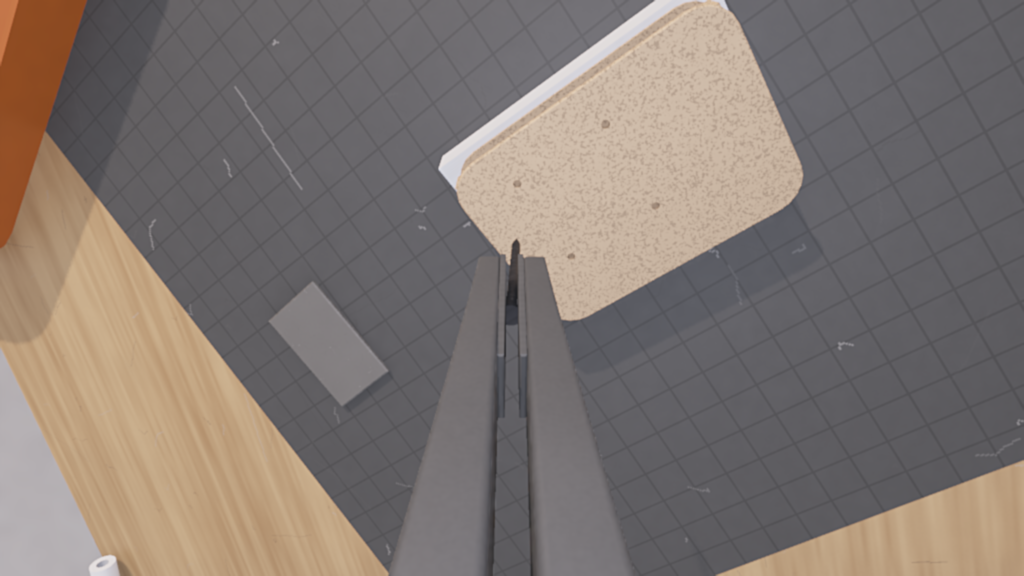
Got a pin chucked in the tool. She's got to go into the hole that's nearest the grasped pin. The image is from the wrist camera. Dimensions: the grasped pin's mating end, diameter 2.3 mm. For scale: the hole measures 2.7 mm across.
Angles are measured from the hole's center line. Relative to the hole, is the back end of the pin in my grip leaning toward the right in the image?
No
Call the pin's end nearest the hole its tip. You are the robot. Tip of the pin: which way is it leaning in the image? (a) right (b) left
a
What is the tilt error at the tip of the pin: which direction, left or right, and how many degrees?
Right, 3°
